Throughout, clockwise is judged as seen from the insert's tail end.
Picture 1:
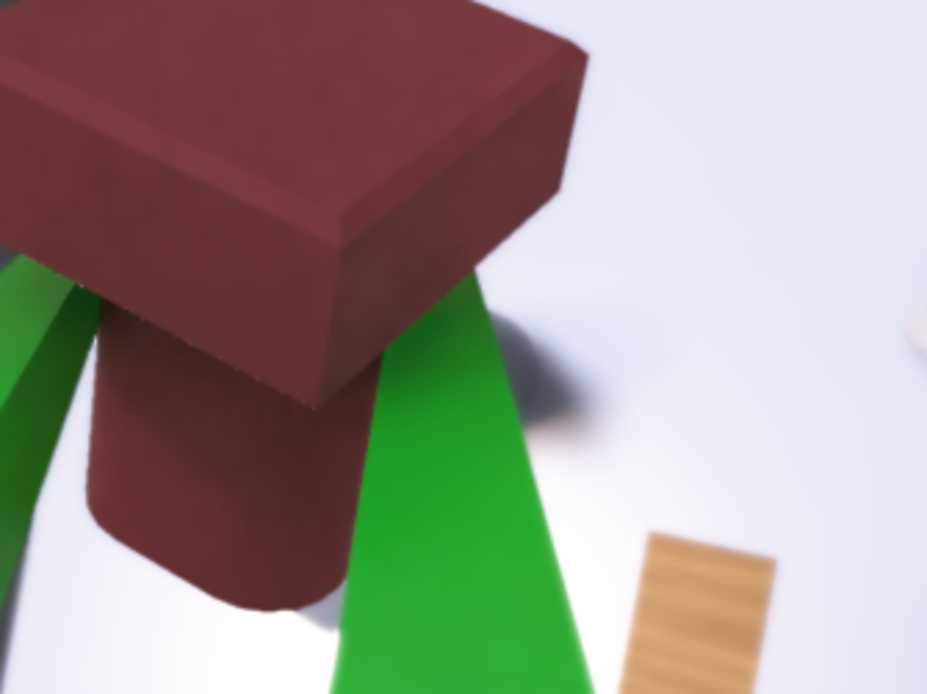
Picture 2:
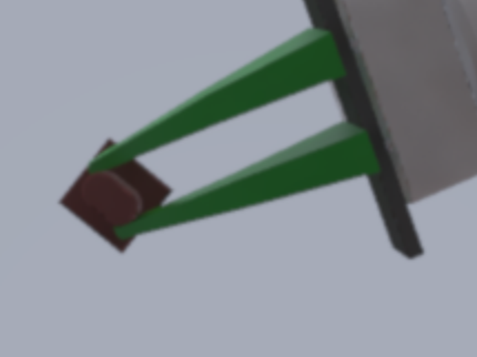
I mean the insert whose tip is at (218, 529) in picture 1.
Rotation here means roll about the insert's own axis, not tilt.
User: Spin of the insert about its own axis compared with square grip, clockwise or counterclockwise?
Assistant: Clockwise
